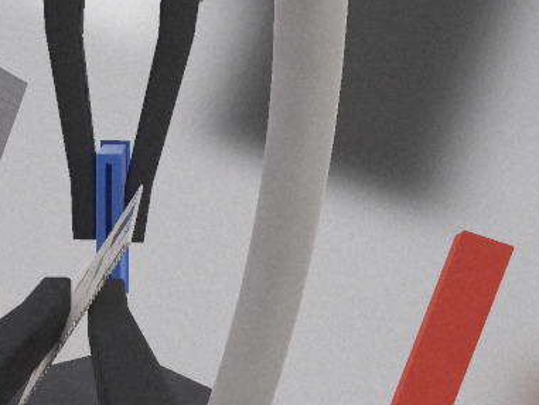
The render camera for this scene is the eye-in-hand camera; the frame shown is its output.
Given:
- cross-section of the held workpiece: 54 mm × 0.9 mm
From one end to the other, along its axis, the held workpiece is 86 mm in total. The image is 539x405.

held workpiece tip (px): [102, 246]
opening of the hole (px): [108, 238]
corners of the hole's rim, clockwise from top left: [105, 163], [111, 163], [111, 309], [105, 309]
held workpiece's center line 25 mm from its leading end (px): [95, 265]
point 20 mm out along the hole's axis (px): [104, 252]
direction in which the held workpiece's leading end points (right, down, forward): [0.03, -0.21, 0.98]
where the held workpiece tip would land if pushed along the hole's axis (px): [102, 246]
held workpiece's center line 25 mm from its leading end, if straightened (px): [96, 264]
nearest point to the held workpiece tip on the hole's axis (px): [108, 238]
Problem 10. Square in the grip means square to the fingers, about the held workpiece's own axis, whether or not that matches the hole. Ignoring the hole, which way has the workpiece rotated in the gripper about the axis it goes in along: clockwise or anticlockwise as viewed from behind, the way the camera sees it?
clockwise
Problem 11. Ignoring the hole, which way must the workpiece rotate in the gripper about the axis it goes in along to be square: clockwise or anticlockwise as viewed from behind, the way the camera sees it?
anticlockwise
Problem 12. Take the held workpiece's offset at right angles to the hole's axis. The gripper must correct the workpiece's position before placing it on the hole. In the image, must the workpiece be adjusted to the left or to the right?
To the right
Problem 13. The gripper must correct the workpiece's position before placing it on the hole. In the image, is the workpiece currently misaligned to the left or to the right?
To the left
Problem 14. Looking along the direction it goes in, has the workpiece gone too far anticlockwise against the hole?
No
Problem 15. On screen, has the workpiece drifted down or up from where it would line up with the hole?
Down
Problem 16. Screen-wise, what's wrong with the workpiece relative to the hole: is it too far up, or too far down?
It's too far down on the screen.
